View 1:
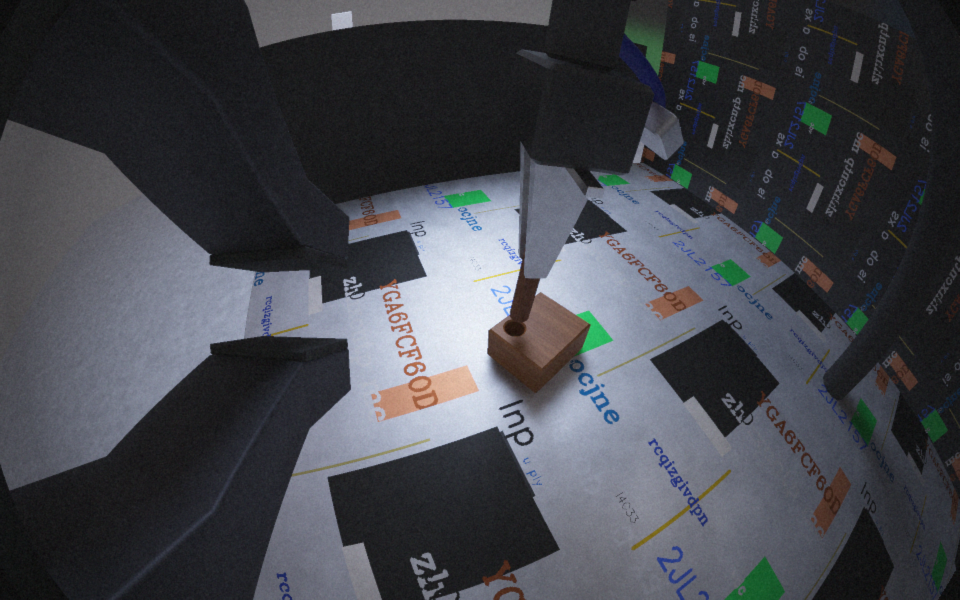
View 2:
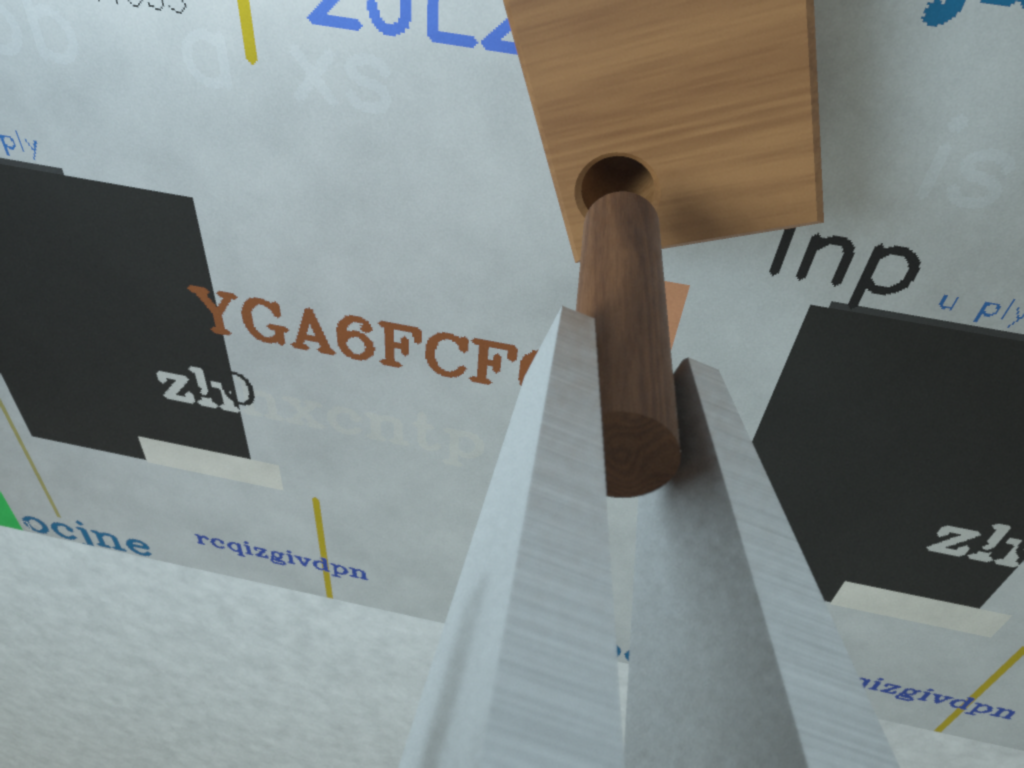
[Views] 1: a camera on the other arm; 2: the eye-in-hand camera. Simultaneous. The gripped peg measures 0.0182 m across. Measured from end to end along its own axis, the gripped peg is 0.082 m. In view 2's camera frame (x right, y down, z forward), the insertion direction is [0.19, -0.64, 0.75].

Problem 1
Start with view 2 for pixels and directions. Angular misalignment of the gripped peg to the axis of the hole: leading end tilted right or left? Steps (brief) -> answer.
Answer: Leading end at [621, 227]
50 mm back along its center line: [621, 342]
If it were straight, that would be at [600, 352]
The difference has a component of 17.8 px right
At about 5.28 px/mm, that's 17.8 / 5.28 = 3.4 mm
Its rear end leans asin(3.4 / 50) = 4° that way, so its leading end points left
=> Left
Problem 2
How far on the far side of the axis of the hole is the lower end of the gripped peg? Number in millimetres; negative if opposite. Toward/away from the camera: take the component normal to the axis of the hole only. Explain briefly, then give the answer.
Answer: View 2: leading end at [621, 227], hole at [617, 193]
View 1: leading end at [519, 314], hole at [514, 327]
Let g be the gap along the axis, d the offset away from view 2's camera, and s the offset to the right in view 2
s ≈ 2.4 mm
In view 2 it looks 7.6 mm out along the axis: 0.44 g + 0.9 d - 0.01 s = 7.6
In view 1 it looks 12.1 mm out along the axis: 0.67 g - 0.41 d - 0.62 s = 12.1
Solving: g = 19.6 mm, d = -1.1 mm
=> -1.1
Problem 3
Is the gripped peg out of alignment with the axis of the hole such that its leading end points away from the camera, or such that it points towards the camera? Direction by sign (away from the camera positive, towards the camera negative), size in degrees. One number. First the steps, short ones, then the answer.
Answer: If it were straight, the gripped peg would be seen about 28° from end-on
It's seen about 25° from end-on
Its rear end leans 28 - 25 = 3° towards the camera, so its leading end points away from the camera
=> 3
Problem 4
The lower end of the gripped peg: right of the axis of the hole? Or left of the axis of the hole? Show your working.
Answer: Leading end at [621, 227], hole at [617, 193]
Gap along the axis ≈ 19.7 mm
Pushed straight in, it lands at [627, 191]
Its miss has a component of 9.3 px right
Scale that way ≈ 3.82 px/mm
Offset = 9.3 / 3.82 = 2.4 mm
=> Right
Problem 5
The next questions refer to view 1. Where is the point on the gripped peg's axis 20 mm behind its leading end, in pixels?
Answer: [523, 299]
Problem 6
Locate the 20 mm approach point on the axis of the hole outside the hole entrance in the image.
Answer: [516, 313]
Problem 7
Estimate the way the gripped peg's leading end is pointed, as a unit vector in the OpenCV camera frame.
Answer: [-0.10, 0.69, 0.72]
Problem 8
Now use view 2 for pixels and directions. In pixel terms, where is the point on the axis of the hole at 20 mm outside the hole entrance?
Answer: [610, 230]
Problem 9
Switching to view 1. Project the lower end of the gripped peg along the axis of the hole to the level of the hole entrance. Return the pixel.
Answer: [517, 329]
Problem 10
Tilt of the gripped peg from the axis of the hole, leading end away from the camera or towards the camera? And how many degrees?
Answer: 1° away
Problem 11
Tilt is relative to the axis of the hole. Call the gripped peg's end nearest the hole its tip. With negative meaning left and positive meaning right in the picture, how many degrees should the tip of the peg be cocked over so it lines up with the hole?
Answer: 5°
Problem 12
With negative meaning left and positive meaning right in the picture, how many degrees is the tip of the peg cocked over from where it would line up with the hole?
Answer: -5°
